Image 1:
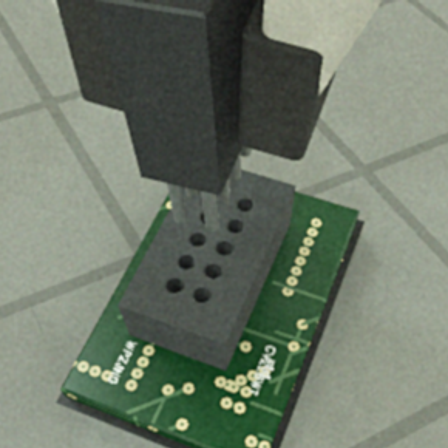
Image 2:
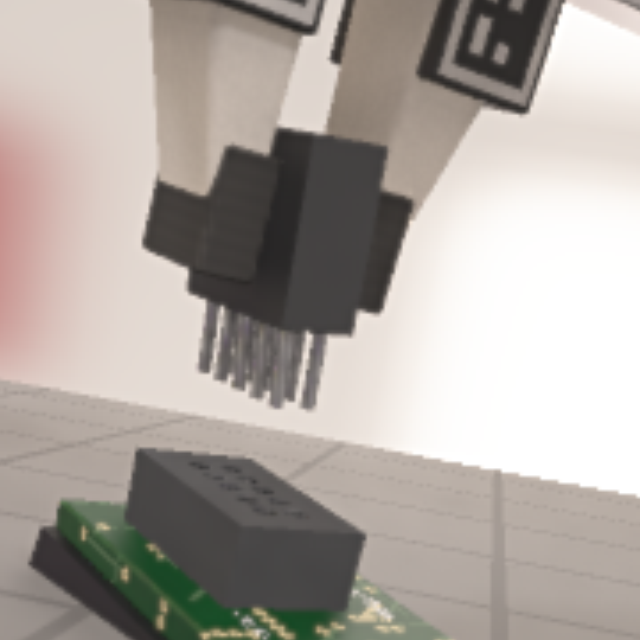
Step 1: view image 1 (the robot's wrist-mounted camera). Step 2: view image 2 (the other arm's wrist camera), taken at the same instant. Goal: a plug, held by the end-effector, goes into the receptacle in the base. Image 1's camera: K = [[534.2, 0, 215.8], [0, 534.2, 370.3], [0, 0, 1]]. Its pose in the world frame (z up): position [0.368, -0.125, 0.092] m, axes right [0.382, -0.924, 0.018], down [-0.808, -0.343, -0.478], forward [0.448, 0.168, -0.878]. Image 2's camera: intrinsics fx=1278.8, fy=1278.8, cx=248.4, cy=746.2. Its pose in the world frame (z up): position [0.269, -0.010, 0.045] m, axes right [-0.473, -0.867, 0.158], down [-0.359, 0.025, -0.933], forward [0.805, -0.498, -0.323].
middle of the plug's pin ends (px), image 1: (219, 172)
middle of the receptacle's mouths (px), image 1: (210, 242)
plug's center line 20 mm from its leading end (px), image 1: (209, 50)
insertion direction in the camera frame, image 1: [0.03, 0.38, 0.93]
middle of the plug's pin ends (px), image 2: (253, 389)
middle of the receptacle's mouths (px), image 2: (246, 488)
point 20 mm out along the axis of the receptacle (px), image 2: (277, 345)
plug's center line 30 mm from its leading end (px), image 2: (291, 156)
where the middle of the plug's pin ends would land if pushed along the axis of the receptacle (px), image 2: (234, 479)
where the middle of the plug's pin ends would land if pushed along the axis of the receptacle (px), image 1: (221, 224)
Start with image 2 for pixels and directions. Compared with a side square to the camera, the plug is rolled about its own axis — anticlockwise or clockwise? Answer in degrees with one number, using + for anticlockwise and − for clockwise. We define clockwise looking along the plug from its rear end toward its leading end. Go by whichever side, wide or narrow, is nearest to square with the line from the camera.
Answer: 32
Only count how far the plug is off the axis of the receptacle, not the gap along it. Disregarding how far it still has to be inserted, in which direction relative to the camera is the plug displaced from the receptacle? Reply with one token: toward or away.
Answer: away
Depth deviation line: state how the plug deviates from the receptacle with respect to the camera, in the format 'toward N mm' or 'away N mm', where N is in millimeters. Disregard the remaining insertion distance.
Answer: away 3.8 mm
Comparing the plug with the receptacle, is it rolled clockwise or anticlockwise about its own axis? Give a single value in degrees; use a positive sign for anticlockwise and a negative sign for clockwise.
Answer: 3
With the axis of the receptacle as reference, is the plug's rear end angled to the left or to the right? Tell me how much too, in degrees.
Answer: left, 3°
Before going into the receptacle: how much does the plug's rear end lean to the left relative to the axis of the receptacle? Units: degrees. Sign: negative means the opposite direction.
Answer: 3
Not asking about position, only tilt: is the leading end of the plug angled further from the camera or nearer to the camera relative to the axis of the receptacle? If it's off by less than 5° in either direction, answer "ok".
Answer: ok
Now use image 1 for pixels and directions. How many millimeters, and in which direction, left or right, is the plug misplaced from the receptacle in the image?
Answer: 1.9 mm, right
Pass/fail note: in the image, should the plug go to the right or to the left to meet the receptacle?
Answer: To the left
